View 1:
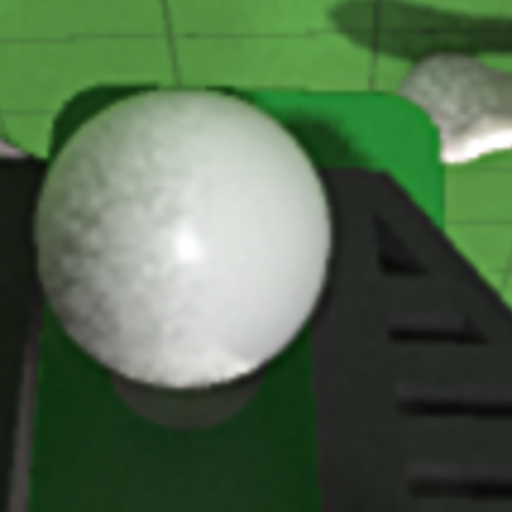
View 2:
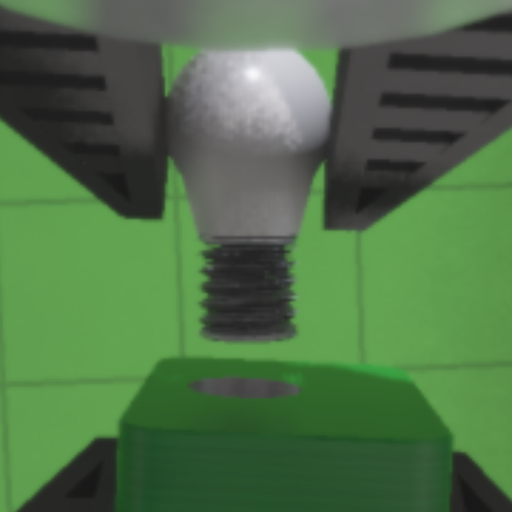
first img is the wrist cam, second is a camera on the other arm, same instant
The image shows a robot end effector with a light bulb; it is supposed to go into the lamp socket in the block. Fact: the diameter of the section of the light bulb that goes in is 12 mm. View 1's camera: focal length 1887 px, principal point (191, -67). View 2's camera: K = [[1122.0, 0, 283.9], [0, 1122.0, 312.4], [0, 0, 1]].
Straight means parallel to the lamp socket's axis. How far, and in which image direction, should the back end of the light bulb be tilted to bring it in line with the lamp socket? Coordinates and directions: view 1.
3° to the right
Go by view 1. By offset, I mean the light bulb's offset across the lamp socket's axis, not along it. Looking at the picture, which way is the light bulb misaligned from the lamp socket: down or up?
Up
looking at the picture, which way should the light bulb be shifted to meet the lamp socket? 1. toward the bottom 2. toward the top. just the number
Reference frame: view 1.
1
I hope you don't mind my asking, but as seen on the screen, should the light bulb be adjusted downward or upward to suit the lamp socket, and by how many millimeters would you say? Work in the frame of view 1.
Downward, 1.3 mm
